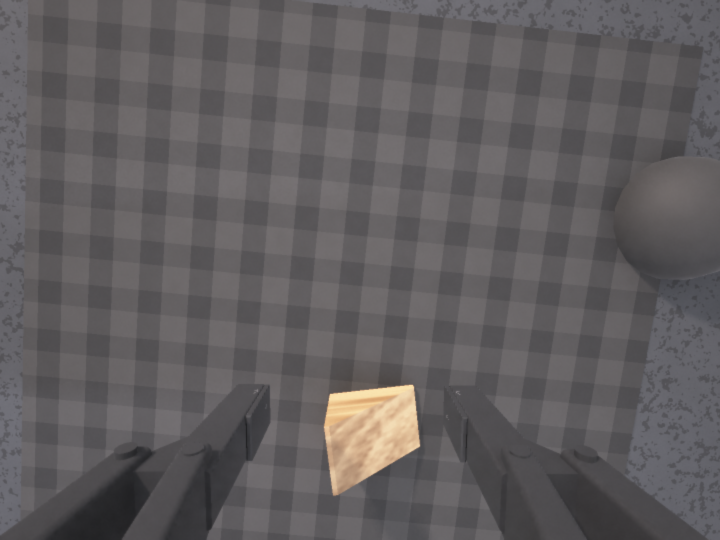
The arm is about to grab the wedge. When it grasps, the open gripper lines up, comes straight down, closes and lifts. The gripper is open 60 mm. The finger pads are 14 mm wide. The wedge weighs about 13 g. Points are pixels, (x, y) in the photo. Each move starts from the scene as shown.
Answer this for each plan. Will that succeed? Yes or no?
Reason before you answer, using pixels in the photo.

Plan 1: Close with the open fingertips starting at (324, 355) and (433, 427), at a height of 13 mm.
Way in: clear.
The fingers overlap it by 6 mm from their tips.
They meet a corner or a slope.
That's too steep for friction to hold.
Answer: No

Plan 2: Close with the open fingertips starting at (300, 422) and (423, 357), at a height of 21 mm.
Way in: clear.
The fingers overlap it by 9 mm from their tips.
They meet a corner or a slope.
That's too steep for friction to hold.
Answer: No
